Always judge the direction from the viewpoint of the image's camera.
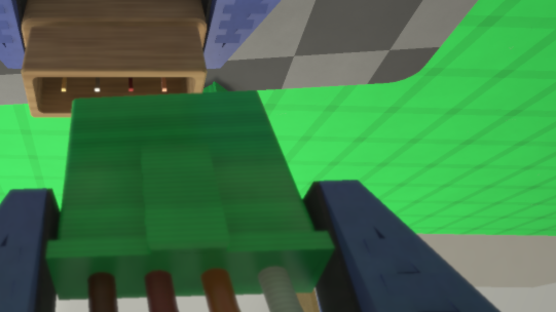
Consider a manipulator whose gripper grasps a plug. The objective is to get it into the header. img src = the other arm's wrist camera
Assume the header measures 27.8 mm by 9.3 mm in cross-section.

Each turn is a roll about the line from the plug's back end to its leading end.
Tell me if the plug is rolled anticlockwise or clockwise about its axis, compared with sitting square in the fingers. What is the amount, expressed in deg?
0.1° anticlockwise
